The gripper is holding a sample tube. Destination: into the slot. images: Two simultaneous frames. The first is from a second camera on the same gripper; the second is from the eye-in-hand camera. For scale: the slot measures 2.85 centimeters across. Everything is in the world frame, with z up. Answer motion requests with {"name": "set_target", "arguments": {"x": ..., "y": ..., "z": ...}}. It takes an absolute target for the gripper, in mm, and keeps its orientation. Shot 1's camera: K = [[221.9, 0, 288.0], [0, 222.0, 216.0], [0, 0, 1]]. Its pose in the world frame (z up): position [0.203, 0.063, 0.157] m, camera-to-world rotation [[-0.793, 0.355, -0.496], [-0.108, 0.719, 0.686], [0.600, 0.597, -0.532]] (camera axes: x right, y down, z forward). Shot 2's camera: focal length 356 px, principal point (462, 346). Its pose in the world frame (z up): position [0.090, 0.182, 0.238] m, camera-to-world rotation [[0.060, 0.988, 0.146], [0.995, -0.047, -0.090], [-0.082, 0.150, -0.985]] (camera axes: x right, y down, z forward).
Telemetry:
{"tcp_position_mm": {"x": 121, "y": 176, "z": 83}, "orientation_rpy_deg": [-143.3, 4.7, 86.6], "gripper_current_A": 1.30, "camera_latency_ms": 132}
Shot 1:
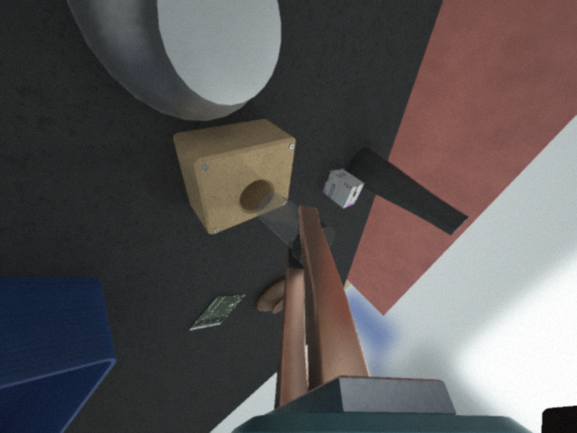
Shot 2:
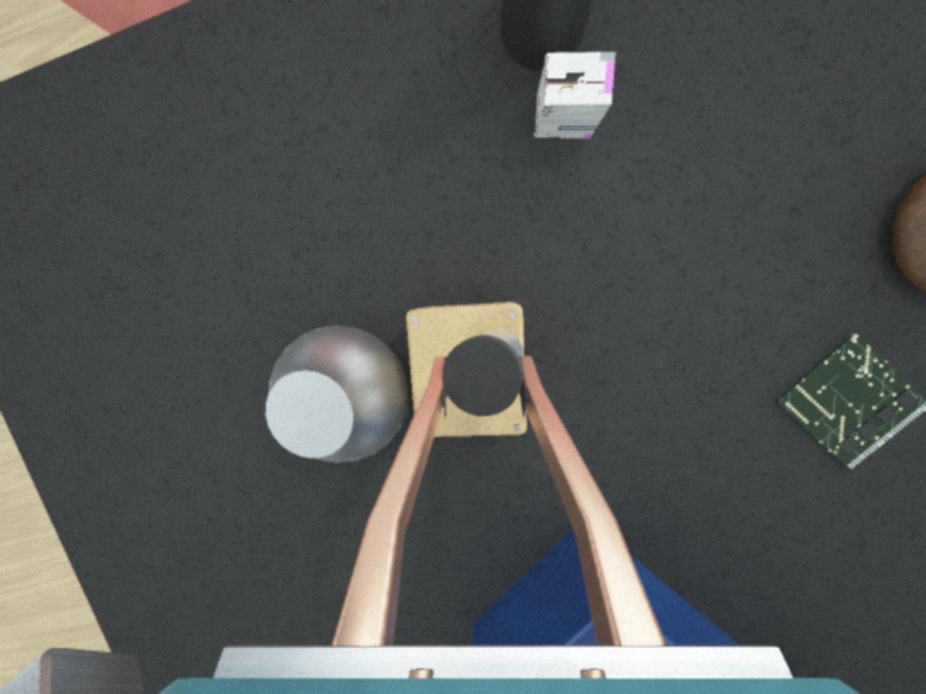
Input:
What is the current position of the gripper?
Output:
{"x": 121, "y": 176, "z": 83}
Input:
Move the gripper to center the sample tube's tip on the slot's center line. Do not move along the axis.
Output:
{"name": "set_target", "arguments": {"x": 129, "y": 167, "z": 83}}
